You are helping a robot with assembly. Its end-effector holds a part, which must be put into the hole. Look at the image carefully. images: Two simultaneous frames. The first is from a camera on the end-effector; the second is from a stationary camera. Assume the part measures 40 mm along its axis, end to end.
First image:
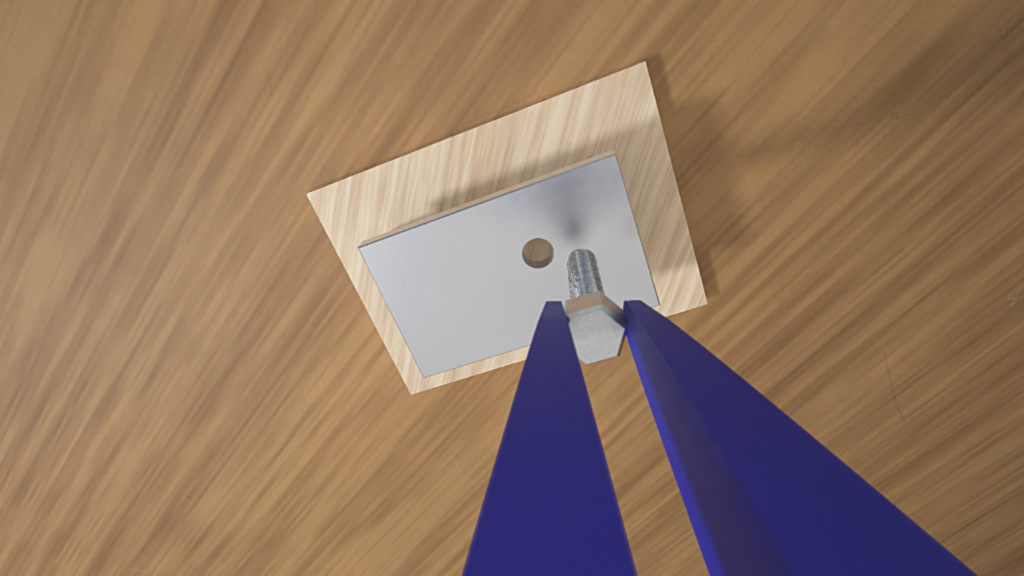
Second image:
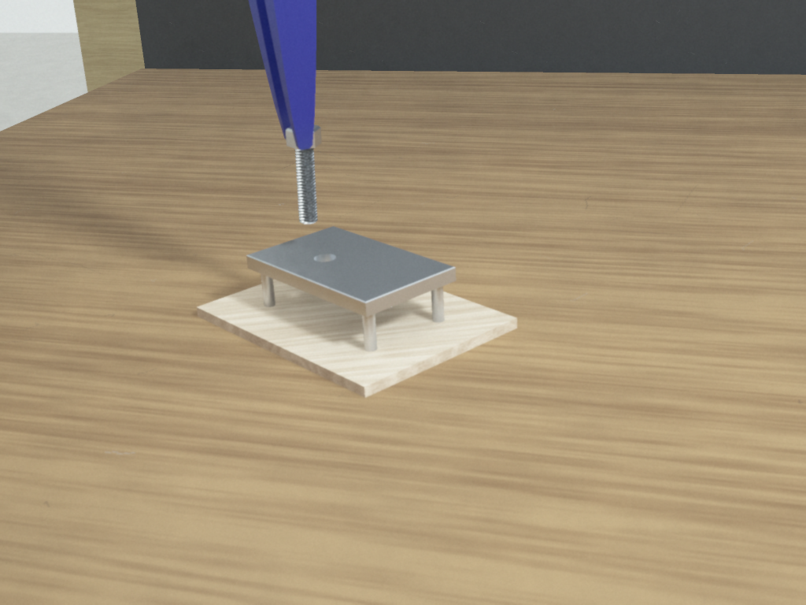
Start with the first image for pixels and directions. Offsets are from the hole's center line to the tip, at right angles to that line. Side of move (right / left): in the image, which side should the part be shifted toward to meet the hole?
Left

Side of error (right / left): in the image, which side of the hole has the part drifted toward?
Right

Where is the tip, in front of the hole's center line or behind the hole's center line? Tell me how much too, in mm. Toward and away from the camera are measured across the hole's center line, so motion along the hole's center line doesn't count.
0.5 mm in front

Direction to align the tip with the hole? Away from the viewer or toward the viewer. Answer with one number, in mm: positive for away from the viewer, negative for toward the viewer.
0.5

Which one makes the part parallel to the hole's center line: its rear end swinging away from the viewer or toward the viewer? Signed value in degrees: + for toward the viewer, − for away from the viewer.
1.1
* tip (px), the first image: (581, 261)
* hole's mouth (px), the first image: (538, 253)
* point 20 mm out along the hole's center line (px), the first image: (539, 280)
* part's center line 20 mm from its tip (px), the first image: (586, 294)
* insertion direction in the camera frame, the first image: [0.04, -0.41, 0.91]
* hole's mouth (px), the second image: (325, 257)
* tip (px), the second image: (308, 221)
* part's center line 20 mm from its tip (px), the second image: (305, 175)
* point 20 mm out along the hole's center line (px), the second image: (321, 212)
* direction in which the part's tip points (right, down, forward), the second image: [0.02, 0.91, 0.41]
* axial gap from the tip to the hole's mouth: 13.1 mm
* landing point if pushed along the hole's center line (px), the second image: (311, 250)
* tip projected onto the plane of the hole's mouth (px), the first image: (577, 245)
